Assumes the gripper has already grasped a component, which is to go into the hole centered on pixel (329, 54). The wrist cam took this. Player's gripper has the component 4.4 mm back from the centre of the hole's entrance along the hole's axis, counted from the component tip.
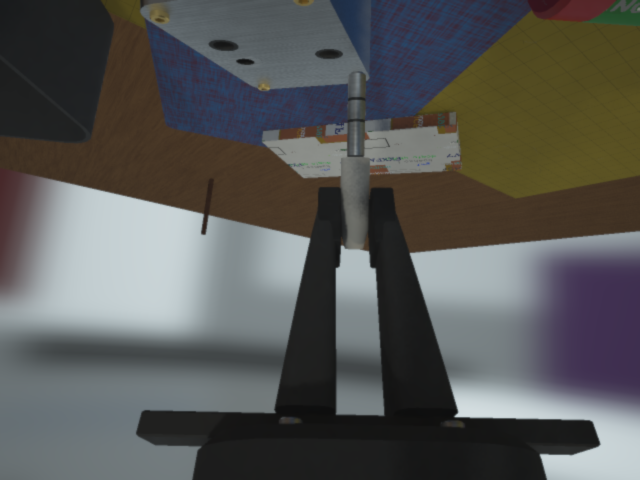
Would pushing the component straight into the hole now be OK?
No. Shift the component 10 mm left and 6 mm to the near side. Then slide it straight in.

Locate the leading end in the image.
(357, 73)

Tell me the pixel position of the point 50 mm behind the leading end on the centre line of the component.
(354, 213)

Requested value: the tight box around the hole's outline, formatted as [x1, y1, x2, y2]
[319, 50, 338, 57]

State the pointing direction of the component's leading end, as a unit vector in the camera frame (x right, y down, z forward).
[0.01, -1.00, -0.10]

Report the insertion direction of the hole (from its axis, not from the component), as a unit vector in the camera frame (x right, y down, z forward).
[0.01, -1.00, -0.10]

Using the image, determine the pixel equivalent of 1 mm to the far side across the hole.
1.1

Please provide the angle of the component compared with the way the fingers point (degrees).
41.7 deg

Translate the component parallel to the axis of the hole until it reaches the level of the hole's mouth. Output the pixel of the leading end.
(357, 60)
